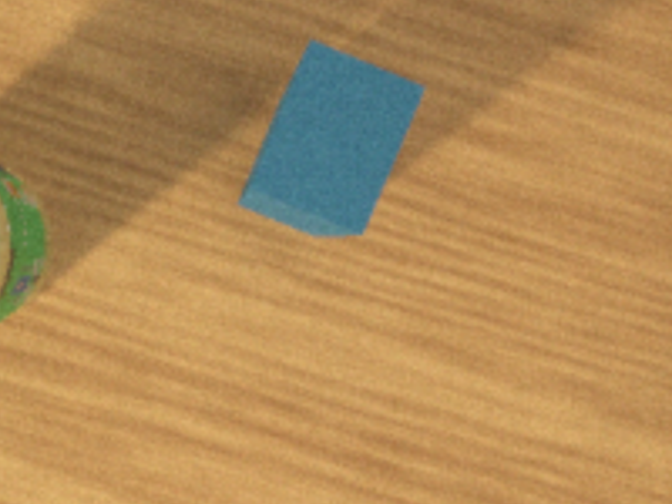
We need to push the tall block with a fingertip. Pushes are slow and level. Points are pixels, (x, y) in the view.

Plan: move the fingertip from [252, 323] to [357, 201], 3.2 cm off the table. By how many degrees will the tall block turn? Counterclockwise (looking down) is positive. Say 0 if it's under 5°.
31
